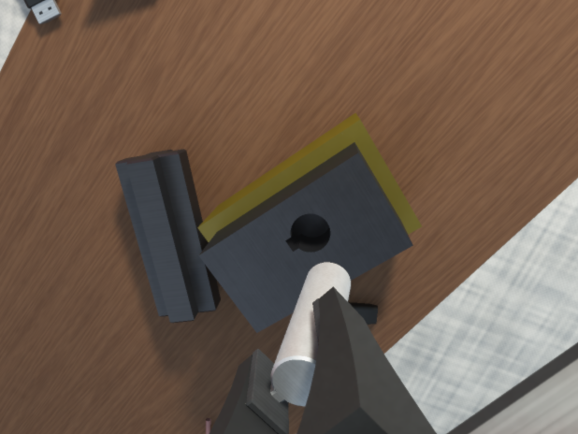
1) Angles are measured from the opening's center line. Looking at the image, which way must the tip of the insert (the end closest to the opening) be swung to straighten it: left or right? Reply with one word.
left

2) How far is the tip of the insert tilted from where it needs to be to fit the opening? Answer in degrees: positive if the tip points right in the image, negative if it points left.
+6°

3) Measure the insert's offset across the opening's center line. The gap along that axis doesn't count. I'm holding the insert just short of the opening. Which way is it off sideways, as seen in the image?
Right.

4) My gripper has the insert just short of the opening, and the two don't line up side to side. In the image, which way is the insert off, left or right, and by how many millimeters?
Right, 9.0 mm

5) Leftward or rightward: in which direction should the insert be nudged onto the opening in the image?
Leftward

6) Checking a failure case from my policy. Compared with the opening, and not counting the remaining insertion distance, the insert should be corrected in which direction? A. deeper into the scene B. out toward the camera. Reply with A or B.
B

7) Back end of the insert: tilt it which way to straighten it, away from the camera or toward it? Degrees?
Toward the camera, 5°

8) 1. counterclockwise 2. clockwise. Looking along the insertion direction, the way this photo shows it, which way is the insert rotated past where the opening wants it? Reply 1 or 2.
1
